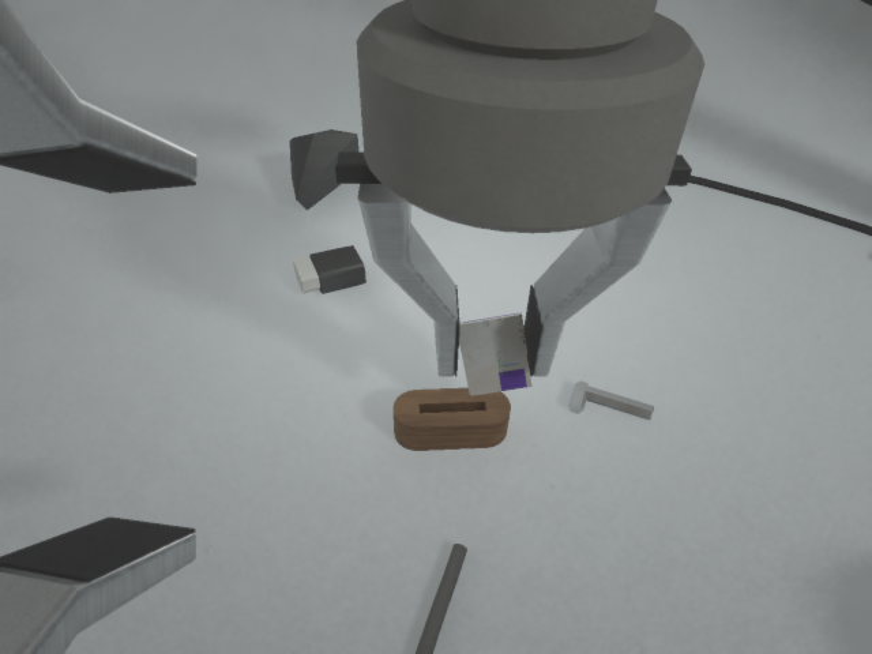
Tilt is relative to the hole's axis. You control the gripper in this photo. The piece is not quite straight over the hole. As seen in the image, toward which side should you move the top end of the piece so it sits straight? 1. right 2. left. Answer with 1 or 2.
1
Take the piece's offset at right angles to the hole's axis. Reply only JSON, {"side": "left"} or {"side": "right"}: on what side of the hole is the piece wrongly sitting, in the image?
{"side": "right"}
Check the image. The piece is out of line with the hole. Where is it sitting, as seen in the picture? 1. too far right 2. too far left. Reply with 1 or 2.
1
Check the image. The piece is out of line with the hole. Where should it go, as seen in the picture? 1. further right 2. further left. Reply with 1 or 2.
2
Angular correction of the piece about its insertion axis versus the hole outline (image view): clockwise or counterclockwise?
counterclockwise
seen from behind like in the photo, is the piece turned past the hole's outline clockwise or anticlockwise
clockwise
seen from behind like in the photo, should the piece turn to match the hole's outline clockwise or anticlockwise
anticlockwise
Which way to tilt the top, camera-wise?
Toward the camera.
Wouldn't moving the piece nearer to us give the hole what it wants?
Yes
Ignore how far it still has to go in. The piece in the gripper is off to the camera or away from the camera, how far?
Away from the camera, 2.8 mm.
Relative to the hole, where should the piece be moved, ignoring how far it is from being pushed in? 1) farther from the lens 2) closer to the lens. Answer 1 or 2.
2
